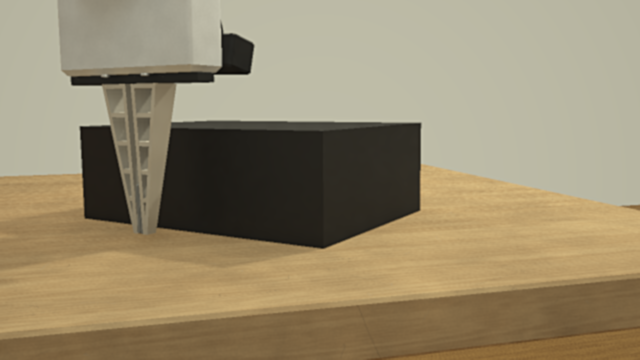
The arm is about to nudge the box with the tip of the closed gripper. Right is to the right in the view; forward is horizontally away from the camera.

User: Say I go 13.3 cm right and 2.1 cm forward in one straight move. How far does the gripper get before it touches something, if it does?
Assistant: About 5.2 cm
